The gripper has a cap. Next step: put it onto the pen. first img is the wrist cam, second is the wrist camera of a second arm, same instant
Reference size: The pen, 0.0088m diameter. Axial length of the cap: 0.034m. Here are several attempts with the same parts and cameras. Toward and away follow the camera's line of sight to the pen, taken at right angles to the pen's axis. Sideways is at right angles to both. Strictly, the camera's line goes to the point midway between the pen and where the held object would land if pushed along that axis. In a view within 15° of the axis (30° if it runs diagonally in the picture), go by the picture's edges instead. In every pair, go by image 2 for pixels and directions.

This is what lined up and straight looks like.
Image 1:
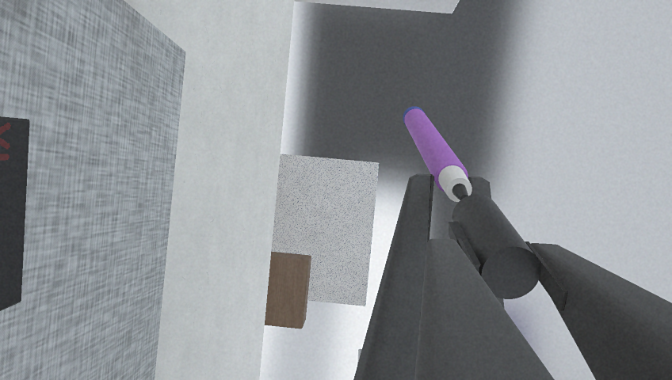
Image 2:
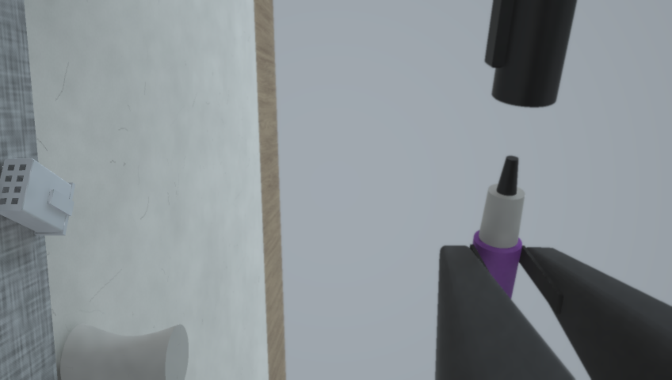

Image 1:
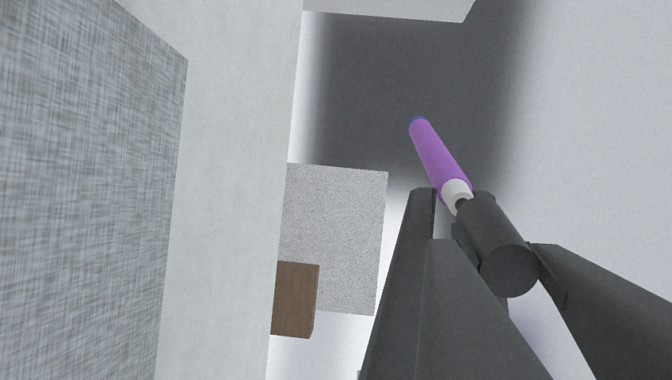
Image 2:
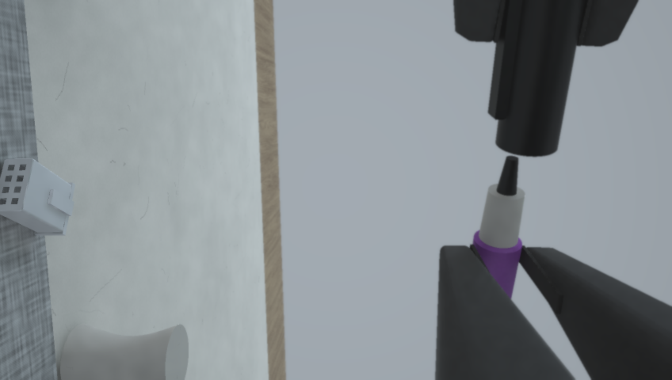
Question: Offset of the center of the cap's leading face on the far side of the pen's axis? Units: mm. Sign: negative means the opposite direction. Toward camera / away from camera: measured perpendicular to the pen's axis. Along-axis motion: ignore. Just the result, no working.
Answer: 1
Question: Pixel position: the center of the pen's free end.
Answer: x=512, y=158
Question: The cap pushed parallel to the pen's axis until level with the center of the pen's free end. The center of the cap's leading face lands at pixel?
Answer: x=523, y=158

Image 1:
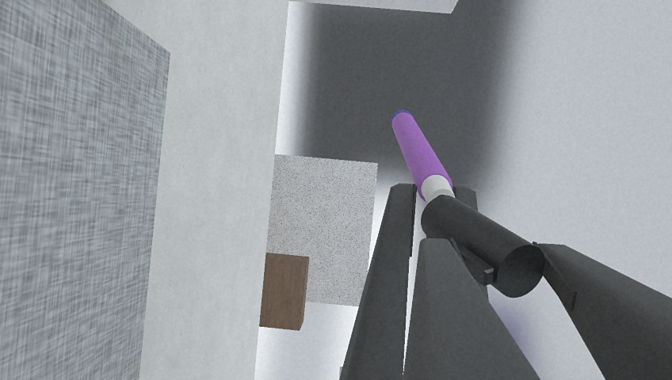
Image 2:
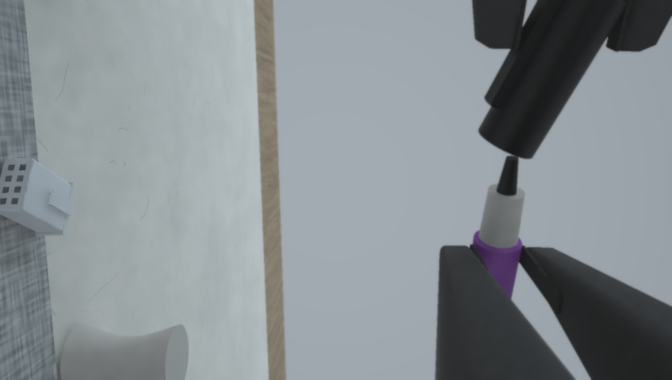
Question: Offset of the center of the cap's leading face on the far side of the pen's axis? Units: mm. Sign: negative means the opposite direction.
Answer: -1
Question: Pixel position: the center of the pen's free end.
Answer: x=512, y=158
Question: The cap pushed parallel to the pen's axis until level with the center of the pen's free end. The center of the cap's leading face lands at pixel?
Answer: x=502, y=158

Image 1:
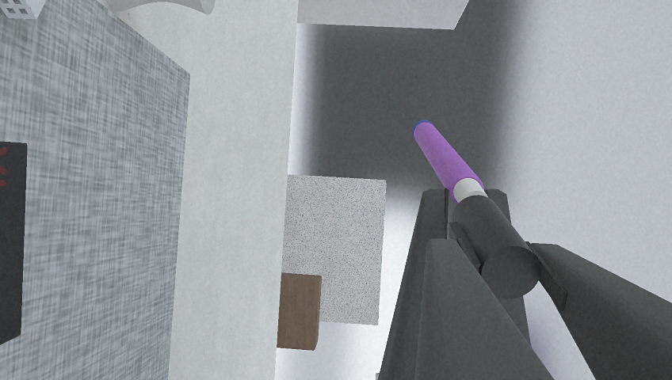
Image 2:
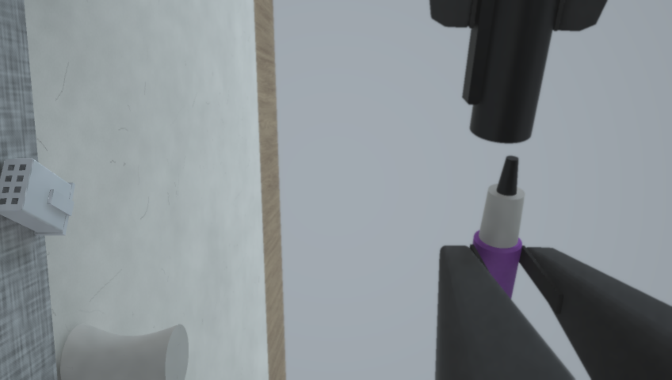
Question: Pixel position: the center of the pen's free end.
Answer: x=512, y=158
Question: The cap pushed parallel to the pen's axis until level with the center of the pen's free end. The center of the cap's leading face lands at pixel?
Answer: x=495, y=156
